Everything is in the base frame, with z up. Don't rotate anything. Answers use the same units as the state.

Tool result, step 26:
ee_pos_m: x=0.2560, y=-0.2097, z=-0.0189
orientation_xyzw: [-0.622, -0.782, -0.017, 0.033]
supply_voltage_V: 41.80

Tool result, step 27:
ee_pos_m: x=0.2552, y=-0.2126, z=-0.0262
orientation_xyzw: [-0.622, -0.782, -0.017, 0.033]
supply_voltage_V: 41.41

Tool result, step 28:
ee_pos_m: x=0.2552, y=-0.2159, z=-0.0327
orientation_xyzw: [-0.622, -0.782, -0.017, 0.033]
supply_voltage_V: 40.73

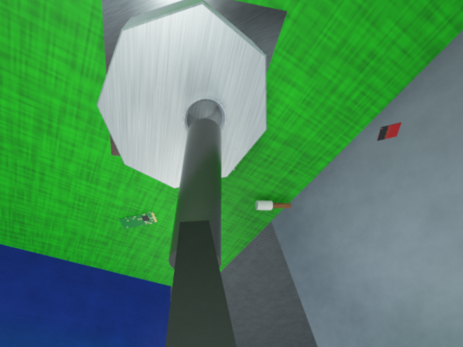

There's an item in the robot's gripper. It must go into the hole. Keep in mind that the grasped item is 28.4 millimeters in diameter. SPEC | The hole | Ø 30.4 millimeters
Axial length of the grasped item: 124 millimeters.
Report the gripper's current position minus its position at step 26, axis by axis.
x=-0.0008, y=-0.0062, z=-0.0138

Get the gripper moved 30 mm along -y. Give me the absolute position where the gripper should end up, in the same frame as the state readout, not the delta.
x=0.2552, y=-0.2459, z=-0.0327
